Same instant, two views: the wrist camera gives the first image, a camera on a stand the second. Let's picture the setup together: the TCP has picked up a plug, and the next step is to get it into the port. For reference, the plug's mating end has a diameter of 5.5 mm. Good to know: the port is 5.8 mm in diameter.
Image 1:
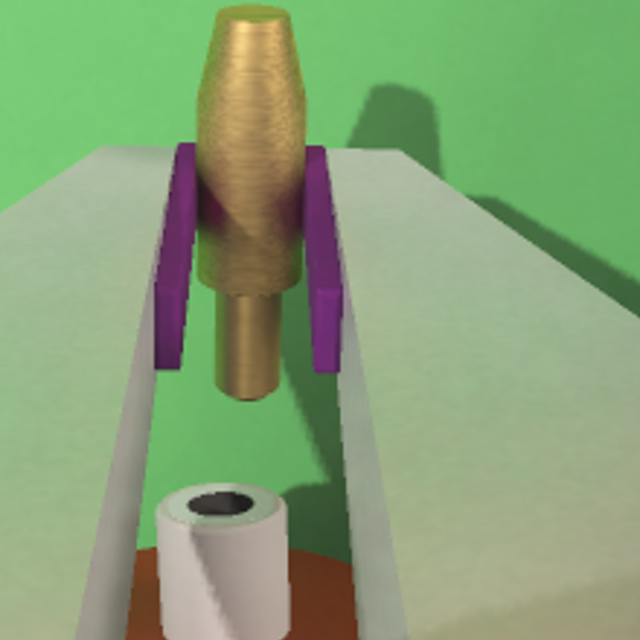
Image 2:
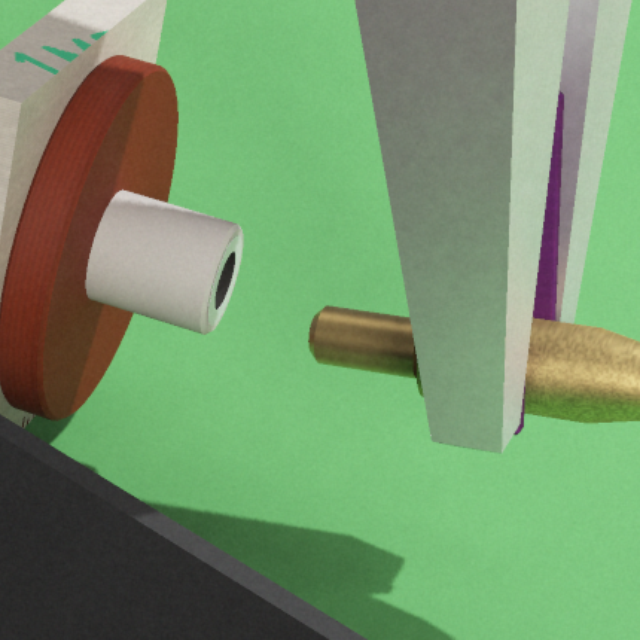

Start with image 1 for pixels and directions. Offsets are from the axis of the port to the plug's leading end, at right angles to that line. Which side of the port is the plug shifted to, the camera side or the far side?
The far side, 1 mm.

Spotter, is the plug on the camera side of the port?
No

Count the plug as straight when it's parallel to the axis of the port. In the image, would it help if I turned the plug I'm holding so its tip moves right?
Yes

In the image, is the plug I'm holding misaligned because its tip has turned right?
No

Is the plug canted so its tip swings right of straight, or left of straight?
Left

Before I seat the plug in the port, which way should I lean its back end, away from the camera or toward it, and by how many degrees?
Away from the camera, by 11.0 degrees.

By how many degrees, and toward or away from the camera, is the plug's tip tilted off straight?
11.0 degrees, away from the camera.

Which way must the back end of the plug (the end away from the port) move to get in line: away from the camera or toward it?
Away from the camera

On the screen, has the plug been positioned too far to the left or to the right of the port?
It has been positioned too far to the right.

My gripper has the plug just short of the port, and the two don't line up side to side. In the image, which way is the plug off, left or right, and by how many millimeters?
Right, 3 mm
